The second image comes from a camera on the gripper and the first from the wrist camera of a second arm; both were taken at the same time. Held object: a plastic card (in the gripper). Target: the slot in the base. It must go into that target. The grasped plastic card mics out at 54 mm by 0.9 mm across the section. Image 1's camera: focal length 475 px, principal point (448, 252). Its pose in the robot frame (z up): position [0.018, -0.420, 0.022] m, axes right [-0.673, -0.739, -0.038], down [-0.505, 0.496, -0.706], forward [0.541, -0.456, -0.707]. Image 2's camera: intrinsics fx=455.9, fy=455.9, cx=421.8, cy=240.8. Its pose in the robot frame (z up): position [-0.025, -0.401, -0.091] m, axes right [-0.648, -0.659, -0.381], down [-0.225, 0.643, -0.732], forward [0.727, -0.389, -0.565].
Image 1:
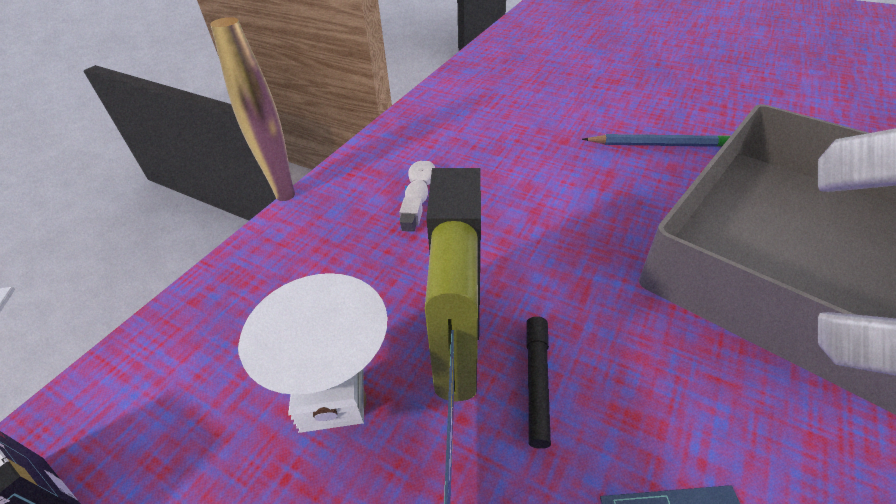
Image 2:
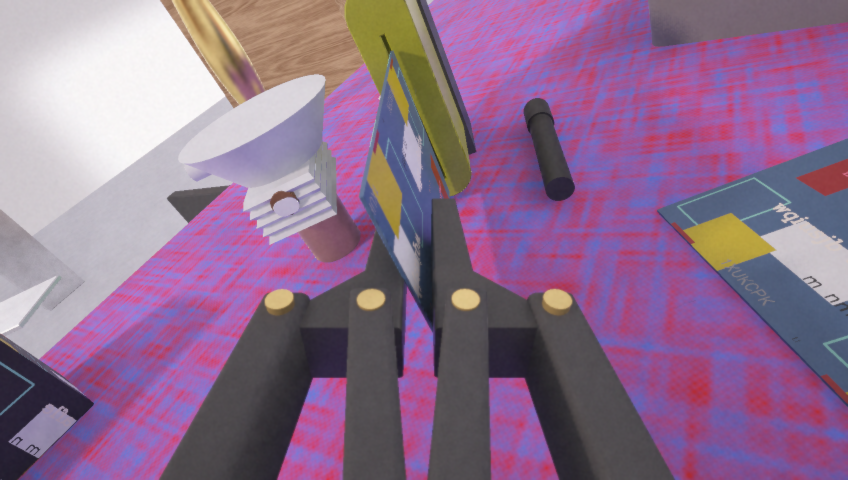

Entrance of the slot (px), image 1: (451, 359)
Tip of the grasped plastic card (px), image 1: (452, 368)
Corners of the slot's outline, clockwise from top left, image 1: (447, 321), (451, 321), (455, 391), (452, 391)
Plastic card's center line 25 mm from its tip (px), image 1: (450, 426)
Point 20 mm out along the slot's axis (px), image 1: (450, 405)
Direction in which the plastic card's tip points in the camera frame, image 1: [0.04, -0.70, 0.71]
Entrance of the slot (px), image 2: (416, 114)
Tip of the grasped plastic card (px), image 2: (422, 127)
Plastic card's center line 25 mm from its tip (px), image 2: (422, 161)
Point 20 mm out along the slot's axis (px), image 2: (416, 140)
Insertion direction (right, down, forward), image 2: [0.00, -0.61, 0.79]
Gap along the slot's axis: 1.3 mm
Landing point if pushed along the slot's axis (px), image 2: (422, 126)
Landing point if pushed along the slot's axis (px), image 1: (452, 365)
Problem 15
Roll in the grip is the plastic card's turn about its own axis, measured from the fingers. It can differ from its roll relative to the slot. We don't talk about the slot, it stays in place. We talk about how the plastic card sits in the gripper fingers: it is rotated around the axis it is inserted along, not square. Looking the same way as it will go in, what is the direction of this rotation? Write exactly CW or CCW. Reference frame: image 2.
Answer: CCW
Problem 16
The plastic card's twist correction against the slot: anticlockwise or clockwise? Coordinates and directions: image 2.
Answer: The twist correction is anticlockwise.
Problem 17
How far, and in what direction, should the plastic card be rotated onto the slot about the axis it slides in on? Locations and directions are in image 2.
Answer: 2 degrees counterclockwise
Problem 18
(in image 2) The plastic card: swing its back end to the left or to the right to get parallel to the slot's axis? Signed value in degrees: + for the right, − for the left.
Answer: 0
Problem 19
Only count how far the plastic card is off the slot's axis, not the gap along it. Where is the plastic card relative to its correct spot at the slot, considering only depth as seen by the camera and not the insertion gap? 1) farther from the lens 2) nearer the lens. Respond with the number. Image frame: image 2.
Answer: 1
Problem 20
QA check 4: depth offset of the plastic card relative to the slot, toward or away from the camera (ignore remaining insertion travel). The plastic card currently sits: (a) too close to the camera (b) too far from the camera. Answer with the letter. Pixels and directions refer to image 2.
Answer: b
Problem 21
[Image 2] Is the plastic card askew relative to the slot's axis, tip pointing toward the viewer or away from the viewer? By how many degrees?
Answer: 0°
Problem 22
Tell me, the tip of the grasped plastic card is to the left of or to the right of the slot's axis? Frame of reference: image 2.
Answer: Right
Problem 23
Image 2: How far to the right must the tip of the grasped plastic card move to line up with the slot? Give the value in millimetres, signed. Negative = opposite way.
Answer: -2.0
